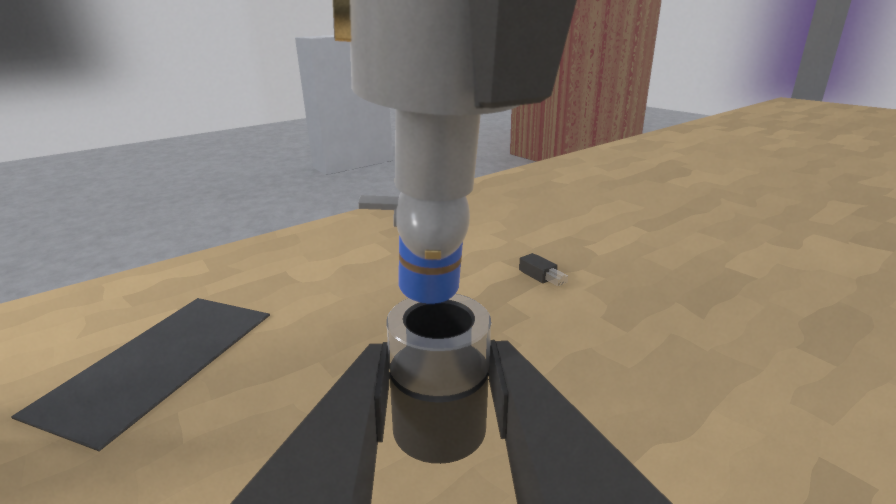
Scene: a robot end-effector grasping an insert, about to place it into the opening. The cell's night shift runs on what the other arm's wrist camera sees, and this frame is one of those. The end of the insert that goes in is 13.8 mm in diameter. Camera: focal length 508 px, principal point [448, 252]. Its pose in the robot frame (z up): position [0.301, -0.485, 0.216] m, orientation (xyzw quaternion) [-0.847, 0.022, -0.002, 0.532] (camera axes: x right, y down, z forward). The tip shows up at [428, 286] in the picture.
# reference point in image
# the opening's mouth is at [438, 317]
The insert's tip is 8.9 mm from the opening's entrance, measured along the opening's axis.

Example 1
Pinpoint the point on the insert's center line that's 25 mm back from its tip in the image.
[434, 185]
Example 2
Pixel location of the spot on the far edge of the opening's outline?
[438, 300]
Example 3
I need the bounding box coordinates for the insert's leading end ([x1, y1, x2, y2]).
[400, 270, 457, 303]
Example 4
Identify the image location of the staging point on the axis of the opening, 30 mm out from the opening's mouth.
[438, 198]
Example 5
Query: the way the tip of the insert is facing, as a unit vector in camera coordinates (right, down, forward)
[-0.06, 0.85, 0.52]
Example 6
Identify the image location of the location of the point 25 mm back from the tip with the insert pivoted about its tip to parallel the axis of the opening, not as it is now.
[427, 181]
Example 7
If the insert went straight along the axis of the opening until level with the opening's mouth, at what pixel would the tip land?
[429, 318]
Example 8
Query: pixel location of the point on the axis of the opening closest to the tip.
[438, 285]
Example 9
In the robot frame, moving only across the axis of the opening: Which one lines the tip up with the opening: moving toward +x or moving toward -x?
+x
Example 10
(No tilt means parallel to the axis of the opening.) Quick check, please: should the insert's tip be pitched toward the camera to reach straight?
Yes
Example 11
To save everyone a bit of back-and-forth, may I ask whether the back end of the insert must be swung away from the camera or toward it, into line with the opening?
Away
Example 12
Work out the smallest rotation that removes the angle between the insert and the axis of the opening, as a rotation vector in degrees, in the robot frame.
[-6, -3, 0]
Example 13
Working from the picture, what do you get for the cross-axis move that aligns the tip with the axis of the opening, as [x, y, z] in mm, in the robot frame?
[2.3, 0.4, -0.1]
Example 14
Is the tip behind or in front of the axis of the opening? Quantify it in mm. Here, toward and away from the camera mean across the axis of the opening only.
0 mm
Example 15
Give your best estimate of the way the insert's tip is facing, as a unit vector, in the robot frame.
[-0.08, 0.10, -0.99]
